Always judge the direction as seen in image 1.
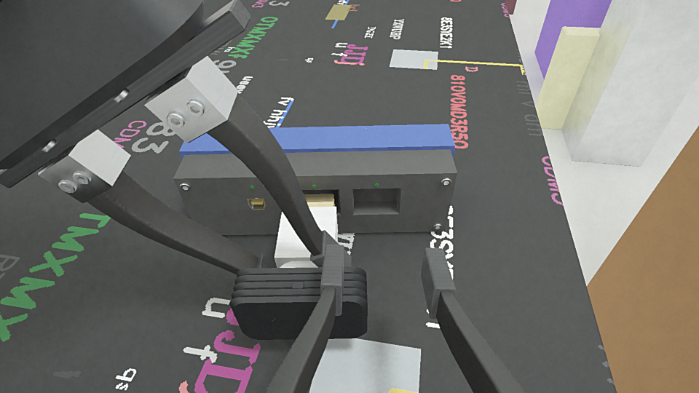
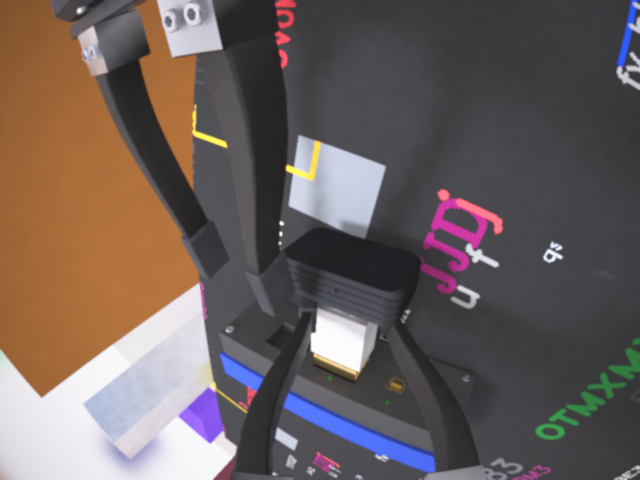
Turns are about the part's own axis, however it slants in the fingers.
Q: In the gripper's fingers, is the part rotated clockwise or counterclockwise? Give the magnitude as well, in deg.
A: 29° clockwise
